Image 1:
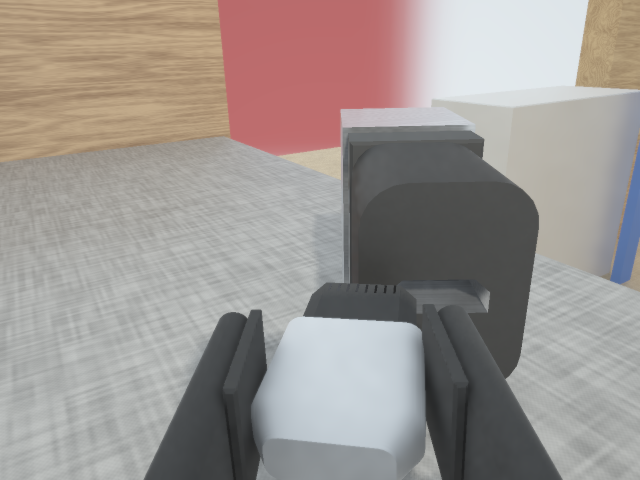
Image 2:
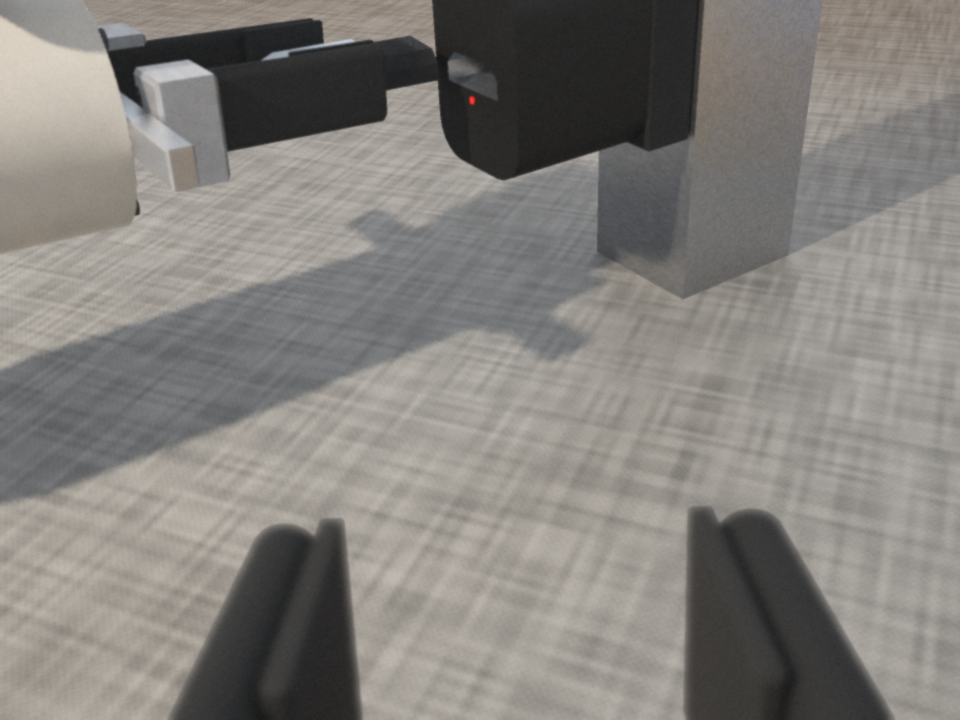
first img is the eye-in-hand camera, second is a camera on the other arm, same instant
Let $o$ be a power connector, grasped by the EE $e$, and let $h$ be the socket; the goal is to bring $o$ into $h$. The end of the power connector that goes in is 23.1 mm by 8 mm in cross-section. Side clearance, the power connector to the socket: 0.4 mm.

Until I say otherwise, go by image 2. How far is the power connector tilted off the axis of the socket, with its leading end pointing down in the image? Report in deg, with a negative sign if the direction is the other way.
3
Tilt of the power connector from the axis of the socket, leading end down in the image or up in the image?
Down
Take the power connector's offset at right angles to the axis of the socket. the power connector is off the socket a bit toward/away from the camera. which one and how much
away, 15.8 mm
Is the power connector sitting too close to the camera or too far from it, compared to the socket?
Too far
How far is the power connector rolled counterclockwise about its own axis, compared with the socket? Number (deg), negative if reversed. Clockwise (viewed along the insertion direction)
1
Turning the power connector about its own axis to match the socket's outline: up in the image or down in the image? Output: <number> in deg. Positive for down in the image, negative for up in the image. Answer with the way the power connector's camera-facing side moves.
1
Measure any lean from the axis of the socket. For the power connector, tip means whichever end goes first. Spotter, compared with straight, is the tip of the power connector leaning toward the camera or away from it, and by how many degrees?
Toward the camera, 9°
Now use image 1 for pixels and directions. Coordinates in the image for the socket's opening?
[437, 296]
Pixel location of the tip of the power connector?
[363, 299]
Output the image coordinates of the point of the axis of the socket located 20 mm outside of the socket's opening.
[458, 346]
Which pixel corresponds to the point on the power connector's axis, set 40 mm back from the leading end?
[334, 434]
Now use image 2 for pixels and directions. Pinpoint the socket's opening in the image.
[471, 74]
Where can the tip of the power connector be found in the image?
[422, 55]
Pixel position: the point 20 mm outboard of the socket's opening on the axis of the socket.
[408, 90]
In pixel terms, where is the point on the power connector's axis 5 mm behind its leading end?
[406, 58]
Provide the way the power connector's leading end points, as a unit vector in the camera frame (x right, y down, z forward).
[0.91, -0.27, 0.32]
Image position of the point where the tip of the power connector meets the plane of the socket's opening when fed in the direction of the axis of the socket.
[437, 52]
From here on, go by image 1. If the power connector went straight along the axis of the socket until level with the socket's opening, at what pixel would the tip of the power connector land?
[362, 289]
